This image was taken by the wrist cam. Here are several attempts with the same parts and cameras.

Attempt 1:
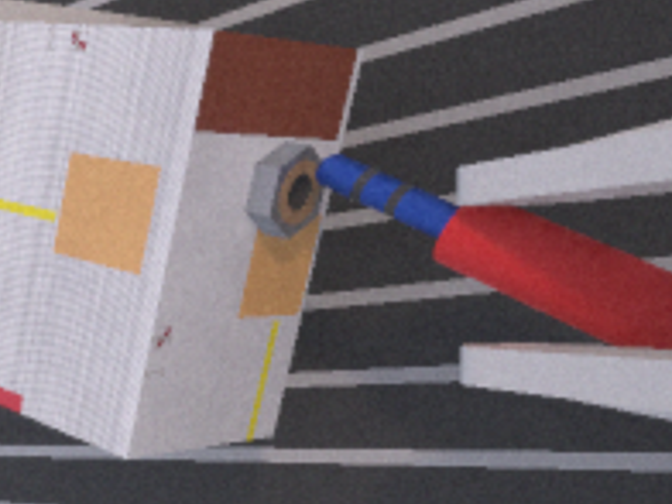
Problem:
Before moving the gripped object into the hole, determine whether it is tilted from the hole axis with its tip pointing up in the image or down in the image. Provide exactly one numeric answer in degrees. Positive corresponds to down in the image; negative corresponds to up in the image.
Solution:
-16
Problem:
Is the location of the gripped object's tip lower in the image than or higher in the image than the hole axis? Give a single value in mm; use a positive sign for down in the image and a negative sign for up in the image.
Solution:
-3
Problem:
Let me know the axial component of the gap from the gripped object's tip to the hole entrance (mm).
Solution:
2

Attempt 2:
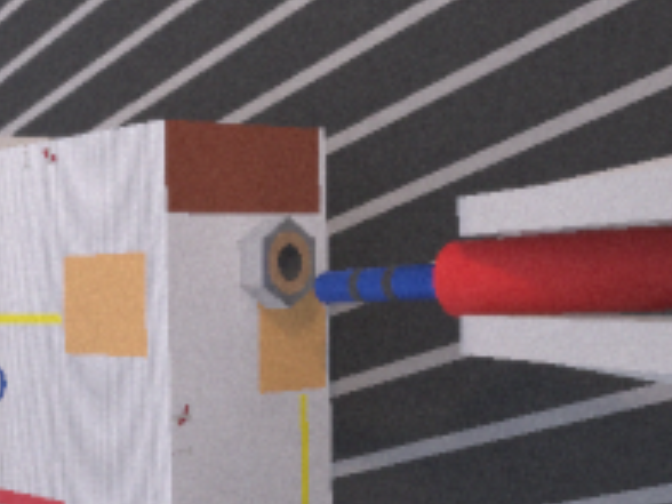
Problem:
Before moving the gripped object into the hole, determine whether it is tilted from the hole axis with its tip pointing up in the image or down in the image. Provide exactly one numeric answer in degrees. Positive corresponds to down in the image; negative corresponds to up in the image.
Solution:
2
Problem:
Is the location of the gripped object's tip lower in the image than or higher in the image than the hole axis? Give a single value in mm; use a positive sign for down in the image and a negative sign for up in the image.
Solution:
3
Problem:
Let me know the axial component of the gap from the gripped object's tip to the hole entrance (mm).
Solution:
3
